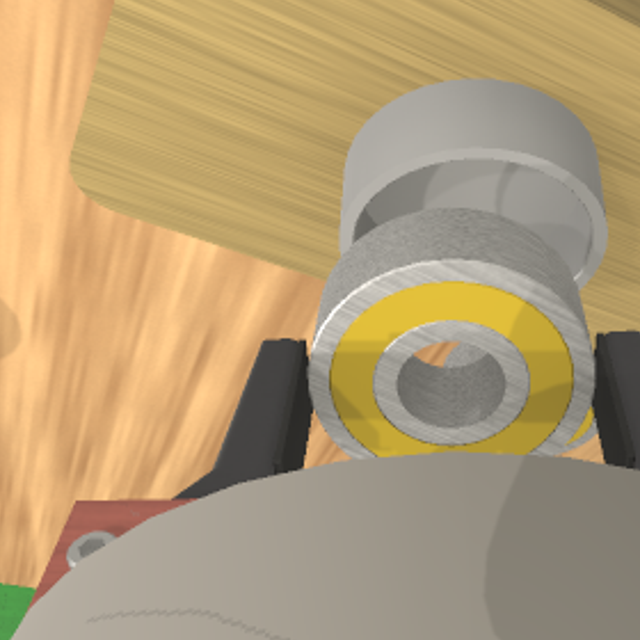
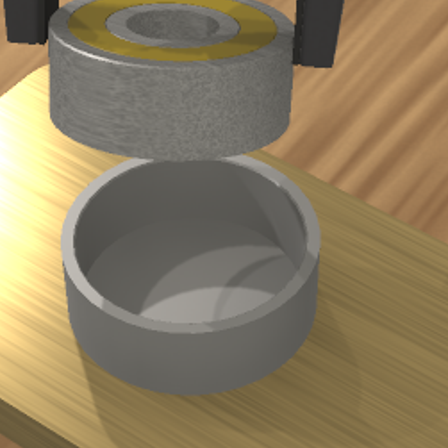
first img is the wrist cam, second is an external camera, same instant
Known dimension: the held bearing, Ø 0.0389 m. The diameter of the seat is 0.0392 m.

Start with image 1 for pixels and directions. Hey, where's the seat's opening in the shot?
(472, 248)
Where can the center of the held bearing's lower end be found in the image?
(449, 327)
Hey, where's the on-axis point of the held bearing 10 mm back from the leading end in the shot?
(450, 367)
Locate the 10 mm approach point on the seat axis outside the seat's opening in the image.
(473, 295)
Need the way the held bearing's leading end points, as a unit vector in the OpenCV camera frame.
[0.02, -0.59, 0.81]
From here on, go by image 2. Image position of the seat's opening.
(190, 236)
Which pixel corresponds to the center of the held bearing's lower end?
(169, 113)
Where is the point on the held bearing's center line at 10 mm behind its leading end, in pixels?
(171, 52)
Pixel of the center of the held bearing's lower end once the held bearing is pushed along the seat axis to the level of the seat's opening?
(173, 208)
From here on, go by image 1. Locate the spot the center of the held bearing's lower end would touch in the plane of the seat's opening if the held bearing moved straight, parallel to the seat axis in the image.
(449, 222)
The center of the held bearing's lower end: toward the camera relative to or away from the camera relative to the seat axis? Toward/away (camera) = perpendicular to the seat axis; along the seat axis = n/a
Toward
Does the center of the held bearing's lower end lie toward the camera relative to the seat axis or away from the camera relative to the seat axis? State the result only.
Toward
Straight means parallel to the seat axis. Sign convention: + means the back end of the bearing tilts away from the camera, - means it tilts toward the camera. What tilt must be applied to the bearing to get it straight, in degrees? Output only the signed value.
+20
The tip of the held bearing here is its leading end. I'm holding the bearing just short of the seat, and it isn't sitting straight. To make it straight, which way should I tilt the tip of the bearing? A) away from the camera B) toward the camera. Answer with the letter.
B
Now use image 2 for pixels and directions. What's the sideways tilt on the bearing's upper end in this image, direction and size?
Right, 4°
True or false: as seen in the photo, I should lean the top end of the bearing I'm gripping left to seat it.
True
